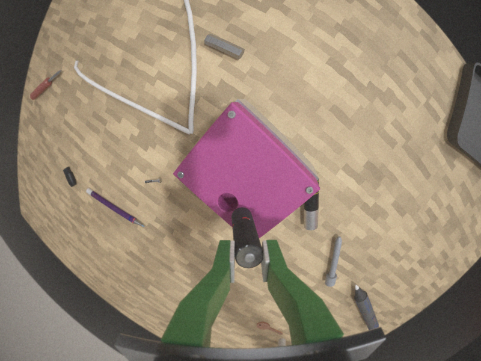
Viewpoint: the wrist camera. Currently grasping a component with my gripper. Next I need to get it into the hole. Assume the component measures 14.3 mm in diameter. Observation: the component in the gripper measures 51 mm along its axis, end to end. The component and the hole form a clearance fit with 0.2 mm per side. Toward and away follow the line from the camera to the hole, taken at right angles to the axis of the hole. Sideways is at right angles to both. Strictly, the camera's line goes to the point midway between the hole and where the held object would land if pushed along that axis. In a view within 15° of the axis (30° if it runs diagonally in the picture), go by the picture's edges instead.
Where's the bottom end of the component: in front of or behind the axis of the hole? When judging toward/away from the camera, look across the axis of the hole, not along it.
behind
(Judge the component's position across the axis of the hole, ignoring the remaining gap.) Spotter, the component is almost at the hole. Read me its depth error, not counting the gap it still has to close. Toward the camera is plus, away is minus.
-2 mm
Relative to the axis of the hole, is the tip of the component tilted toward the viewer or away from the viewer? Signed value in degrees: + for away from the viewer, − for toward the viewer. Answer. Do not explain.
12
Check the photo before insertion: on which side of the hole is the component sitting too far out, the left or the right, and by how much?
The right, 13 mm
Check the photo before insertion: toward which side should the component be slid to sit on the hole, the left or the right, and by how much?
The left, 13 mm
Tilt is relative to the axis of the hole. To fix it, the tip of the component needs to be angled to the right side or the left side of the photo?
It needs to be angled to the right side.
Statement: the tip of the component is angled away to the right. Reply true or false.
false
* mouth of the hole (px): [227, 203]
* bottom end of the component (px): [241, 216]
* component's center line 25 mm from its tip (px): [245, 233]
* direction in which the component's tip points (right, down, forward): [-0.07, -0.26, 0.96]
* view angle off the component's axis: 24°
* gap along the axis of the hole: 5 mm
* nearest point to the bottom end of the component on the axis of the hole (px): [225, 206]
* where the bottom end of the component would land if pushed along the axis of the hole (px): [242, 213]
